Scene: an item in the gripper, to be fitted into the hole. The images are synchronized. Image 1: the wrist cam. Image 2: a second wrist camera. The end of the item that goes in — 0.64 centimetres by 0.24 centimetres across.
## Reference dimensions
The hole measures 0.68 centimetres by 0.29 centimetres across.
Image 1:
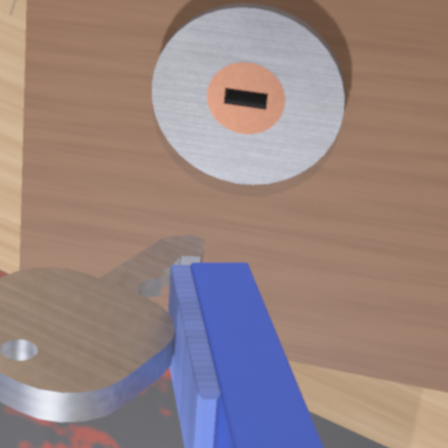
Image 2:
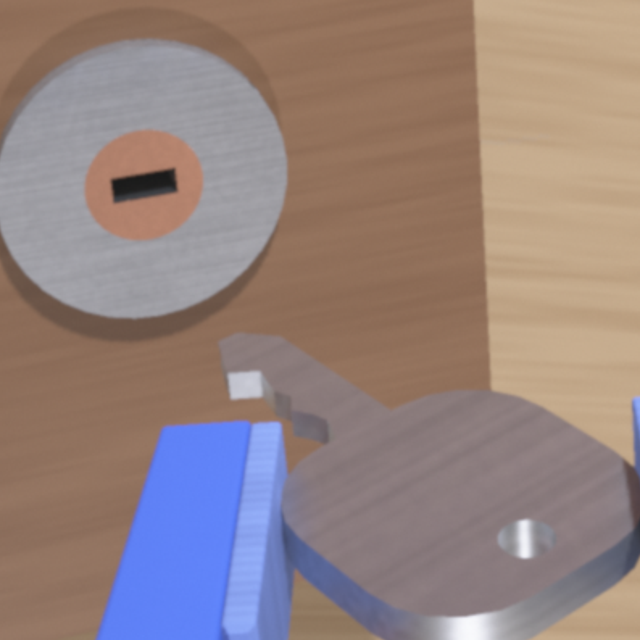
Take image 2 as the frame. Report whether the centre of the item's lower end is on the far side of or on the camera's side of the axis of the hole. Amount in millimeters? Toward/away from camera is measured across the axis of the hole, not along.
2.8 mm to the camera's side
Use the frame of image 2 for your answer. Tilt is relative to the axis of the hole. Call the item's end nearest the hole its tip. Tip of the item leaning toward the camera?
Yes
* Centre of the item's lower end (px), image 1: (197, 245)
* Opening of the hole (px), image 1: (245, 98)
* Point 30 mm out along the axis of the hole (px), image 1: (215, 181)
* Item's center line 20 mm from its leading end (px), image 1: (107, 304)
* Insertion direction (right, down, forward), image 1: [0.30, -0.36, 0.88]
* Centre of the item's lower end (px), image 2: (229, 349)
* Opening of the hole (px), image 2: (144, 185)
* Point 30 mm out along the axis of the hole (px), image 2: (202, 312)
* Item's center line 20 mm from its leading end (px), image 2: (379, 454)
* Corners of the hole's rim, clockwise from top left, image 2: (110, 178), (175, 167), (178, 192), (113, 203)
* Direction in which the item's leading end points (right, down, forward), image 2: [-0.63, -0.31, 0.71]
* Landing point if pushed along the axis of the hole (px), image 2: (141, 160)
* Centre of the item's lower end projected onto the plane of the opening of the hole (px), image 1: (243, 115)
